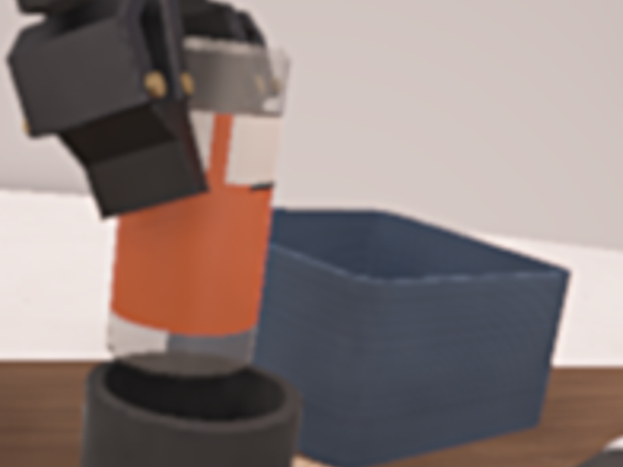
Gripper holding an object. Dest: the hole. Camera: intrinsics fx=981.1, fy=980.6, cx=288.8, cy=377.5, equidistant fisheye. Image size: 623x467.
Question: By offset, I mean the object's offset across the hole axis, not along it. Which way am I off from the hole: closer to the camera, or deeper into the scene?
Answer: Deeper into the scene.
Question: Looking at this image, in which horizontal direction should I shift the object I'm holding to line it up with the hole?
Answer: To the right.
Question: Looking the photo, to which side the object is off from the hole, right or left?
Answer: Left
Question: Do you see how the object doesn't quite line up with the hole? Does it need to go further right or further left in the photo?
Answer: It needs to go further right.
